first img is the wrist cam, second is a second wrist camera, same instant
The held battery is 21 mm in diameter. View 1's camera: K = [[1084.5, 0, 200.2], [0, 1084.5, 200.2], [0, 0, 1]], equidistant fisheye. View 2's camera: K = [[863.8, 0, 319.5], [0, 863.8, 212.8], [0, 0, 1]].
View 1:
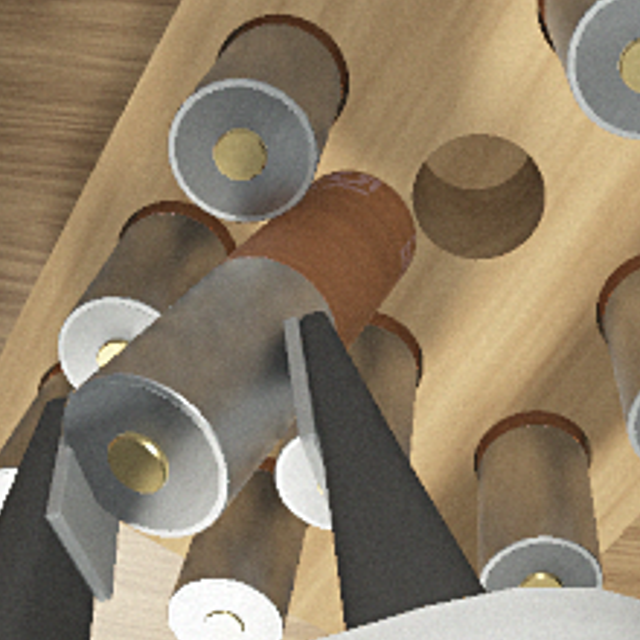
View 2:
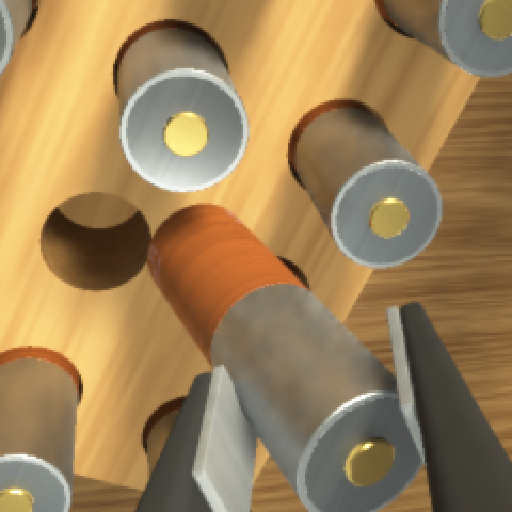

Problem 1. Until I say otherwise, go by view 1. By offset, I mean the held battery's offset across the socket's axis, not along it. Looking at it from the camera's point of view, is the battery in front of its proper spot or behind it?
behind

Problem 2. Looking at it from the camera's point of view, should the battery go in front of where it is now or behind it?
front

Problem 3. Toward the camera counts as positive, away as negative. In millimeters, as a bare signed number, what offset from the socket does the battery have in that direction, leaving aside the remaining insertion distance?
-2.2

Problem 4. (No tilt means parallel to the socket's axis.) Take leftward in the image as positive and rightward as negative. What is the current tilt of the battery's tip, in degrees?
-14°

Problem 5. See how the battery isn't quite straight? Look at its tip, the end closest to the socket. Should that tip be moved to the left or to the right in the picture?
Left

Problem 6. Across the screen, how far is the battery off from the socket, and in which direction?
20.2 mm to the left

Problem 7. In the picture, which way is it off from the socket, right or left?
left

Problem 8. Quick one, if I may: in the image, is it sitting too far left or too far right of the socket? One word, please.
left
